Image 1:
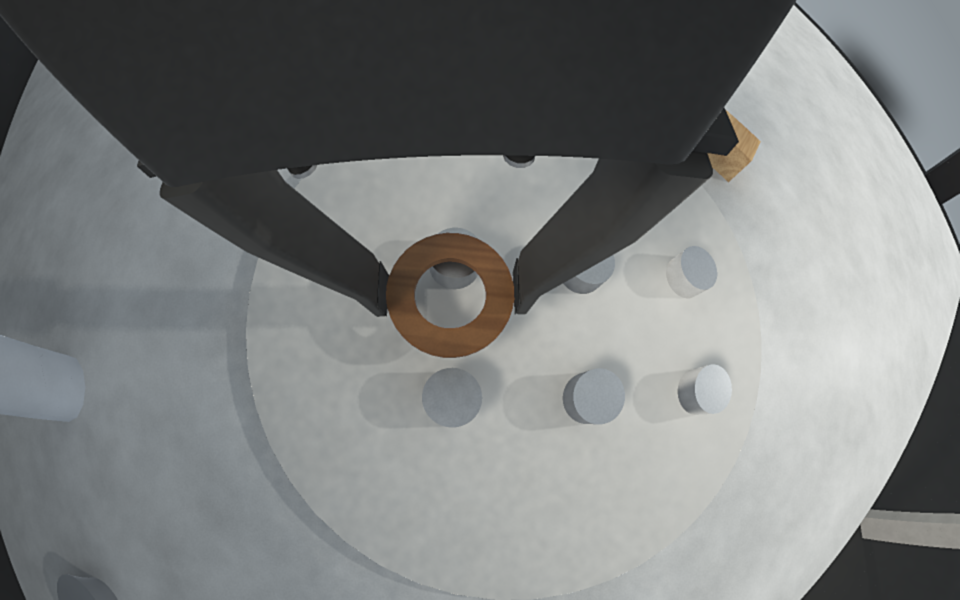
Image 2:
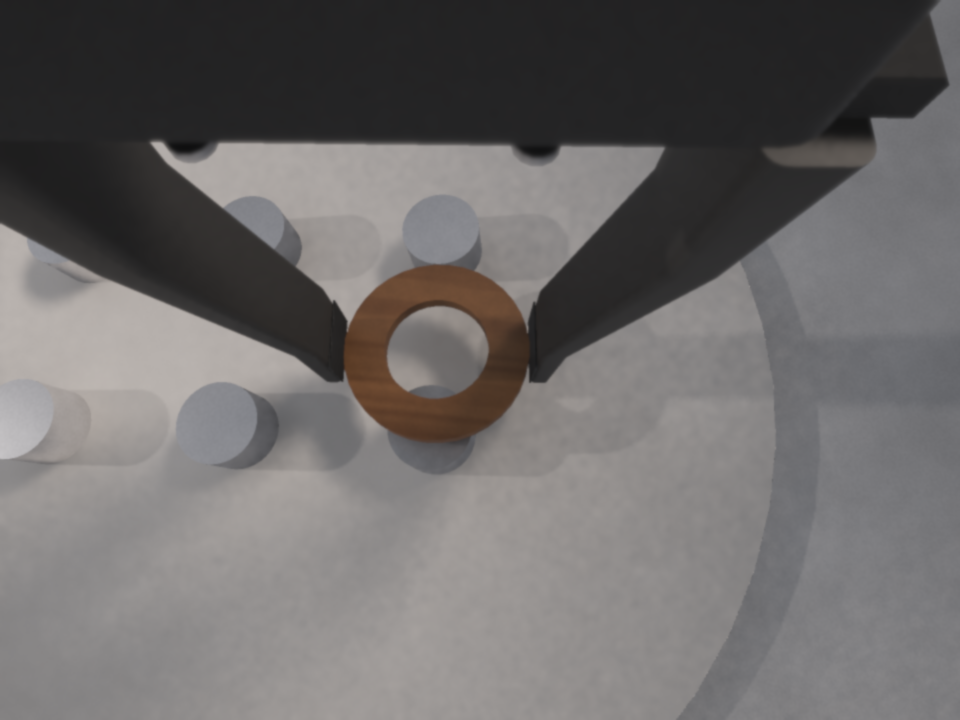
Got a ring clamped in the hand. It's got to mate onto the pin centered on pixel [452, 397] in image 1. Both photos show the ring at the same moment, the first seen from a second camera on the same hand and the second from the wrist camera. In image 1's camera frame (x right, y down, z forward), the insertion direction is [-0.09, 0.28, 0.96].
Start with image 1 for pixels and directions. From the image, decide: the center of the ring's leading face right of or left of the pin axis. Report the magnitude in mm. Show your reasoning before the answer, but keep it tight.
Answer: Leading end at (450, 295), pin at (452, 397)
Gap along the axis ≈ 3.5 mm
Pushed straight on, it lands at (450, 297)
Its miss has a component of 3.6 px left
Scale that way ≈ 2.29 px/mm
Offset = 3.6 / 2.29 = 1.6 mm
So: left, 1.6 mm
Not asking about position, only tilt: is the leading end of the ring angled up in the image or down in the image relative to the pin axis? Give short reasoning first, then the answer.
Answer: Leading end at (450, 295)
10 mm back along its center line: (449, 289)
If it were straight, that would be at (450, 288)
The difference has a component of 1.0 px down in the image
At about 2.28 px/mm, that's 1.0 / 2.28 = 0.4 mm
Its top leans asin(0.4 / 10) = 2° that way, so its leading end points up in the image
So: up
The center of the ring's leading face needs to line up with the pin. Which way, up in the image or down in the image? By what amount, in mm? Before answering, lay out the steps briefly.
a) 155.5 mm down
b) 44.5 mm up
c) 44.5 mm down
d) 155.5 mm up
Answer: Leading end at (450, 295), pin at (452, 397)
Gap along the axis ≈ 3.5 mm
Pushed straight on, it lands at (450, 297)
Its miss has a component of 100.6 px up in the image
Scale that way ≈ 2.26 px/mm
Offset = 100.6 / 2.26 = 44.5 mm
So: c
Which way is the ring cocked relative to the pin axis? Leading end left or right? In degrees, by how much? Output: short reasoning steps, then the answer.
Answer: Leading end at (450, 295)
10 mm back along its center line: (449, 289)
If it were straight, that would be at (450, 288)
The difference has a component of 0.7 px left
At about 2.4 px/mm, that's 0.7 / 2.4 = 0.3 mm
Its top leans asin(0.3 / 10) = 2° that way, so its leading end points right
So: right, 2°
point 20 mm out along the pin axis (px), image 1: (453, 395)
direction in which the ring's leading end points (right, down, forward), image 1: [-0.06, 0.24, 0.97]
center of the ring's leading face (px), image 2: (437, 353)
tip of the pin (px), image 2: (440, 228)
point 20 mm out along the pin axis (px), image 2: (431, 195)
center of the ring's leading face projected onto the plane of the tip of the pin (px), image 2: (439, 356)
